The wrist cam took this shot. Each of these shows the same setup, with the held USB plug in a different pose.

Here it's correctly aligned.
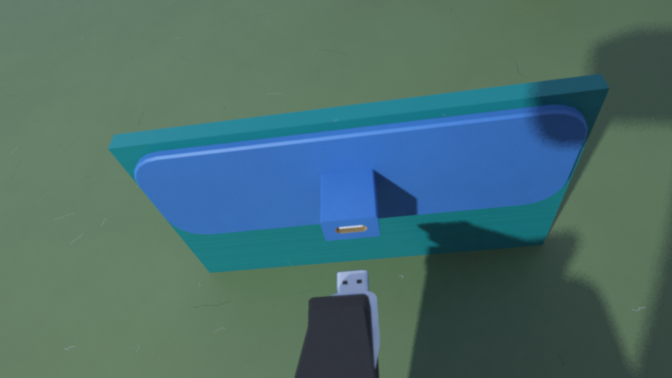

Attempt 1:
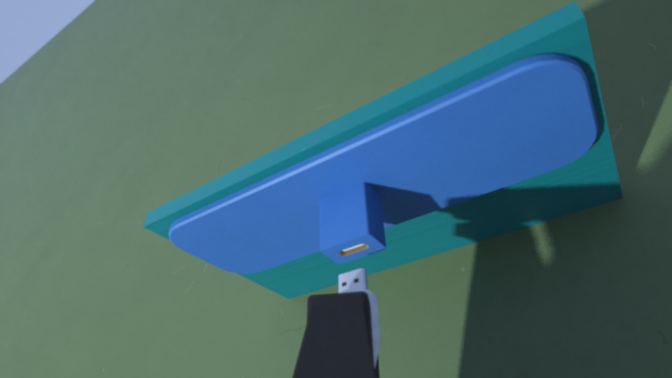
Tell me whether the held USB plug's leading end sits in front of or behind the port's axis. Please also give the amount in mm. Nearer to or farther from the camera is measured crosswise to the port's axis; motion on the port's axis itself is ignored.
In front, 1.3 mm

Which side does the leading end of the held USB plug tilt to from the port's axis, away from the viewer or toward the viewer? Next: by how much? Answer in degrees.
Away, 2 degrees

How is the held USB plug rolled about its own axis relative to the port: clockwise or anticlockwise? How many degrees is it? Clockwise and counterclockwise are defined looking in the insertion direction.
Clockwise, 1 degree

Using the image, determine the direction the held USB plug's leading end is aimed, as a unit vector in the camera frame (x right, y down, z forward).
[-0.01, -0.79, 0.61]

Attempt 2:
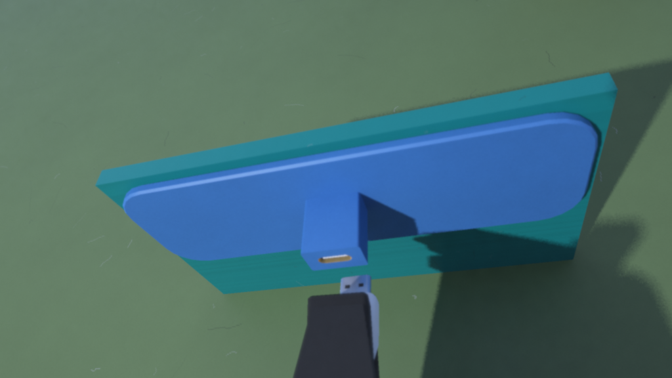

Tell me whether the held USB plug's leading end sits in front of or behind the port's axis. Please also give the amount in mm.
Behind, 4.5 mm

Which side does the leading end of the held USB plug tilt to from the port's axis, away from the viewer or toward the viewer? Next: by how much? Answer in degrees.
Away, 10 degrees

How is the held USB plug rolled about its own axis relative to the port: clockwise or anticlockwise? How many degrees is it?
Anticlockwise, 1 degree

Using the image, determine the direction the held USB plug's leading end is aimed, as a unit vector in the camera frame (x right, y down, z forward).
[0.07, -0.68, 0.73]

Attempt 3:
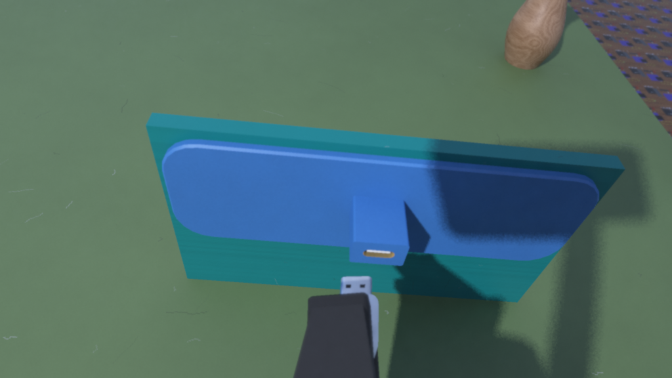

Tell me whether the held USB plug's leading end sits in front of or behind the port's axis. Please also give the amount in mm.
In front, 2.5 mm

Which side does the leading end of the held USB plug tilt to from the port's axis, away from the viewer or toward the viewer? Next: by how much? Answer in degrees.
Away, 5 degrees

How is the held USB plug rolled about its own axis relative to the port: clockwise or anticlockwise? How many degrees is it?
Anticlockwise, 15 degrees

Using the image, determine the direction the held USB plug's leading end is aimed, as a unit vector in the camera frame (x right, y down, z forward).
[0.09, -0.67, 0.73]

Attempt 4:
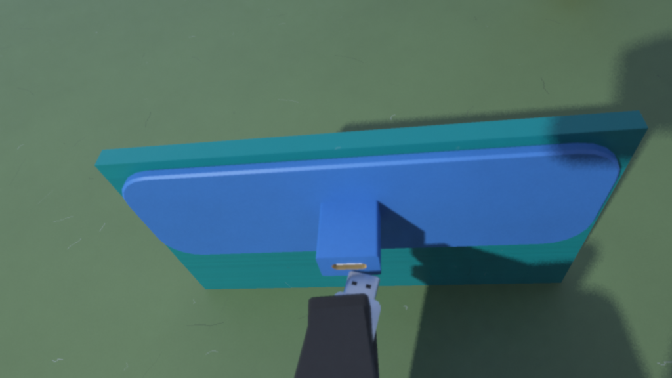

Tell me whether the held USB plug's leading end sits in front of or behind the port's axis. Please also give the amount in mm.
Behind, 2.6 mm

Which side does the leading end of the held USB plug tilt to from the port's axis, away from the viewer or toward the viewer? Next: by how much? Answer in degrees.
Toward, 2 degrees

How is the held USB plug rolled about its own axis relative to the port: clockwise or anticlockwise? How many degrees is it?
Clockwise, 4 degrees

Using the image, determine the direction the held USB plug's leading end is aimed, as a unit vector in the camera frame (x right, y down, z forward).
[0.27, -0.79, 0.54]

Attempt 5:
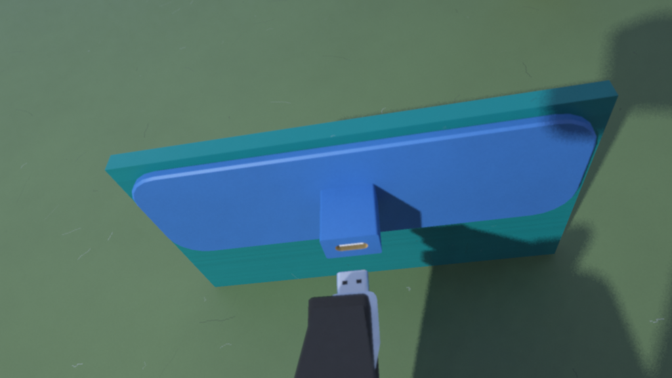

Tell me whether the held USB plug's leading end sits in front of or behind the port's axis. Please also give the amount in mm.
In front, 0.1 mm

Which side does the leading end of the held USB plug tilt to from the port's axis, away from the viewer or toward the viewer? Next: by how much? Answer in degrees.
0 degrees

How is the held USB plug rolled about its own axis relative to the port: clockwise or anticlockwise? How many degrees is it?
0 degrees

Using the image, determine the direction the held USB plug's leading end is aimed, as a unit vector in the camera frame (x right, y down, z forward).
[-0.01, -0.79, 0.61]

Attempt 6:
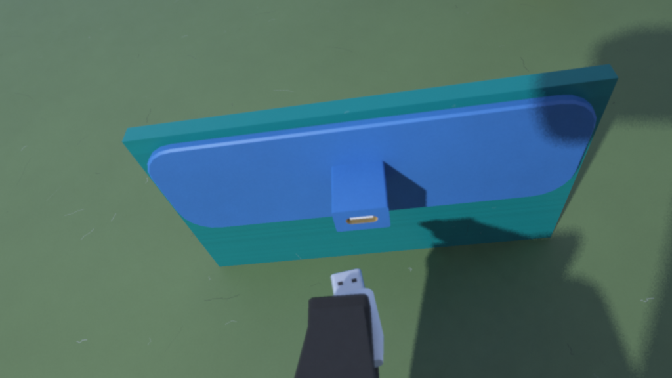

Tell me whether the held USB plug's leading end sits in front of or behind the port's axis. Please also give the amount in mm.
Behind, 0.7 mm

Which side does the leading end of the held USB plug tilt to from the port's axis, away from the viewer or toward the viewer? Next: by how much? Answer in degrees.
Away, 2 degrees

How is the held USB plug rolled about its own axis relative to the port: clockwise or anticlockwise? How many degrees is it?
0 degrees

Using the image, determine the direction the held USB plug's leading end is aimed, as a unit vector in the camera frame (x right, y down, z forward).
[-0.16, -0.76, 0.64]

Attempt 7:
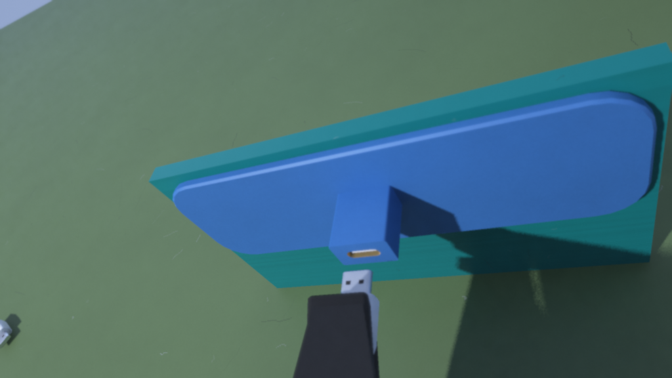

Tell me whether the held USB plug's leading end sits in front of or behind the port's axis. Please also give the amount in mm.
Behind, 3.7 mm

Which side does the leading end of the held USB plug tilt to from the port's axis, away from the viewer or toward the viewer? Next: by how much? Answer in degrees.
Toward, 3 degrees

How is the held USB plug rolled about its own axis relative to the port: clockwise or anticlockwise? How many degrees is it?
Anticlockwise, 1 degree

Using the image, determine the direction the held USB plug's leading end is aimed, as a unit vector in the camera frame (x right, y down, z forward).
[0.12, -0.83, 0.54]
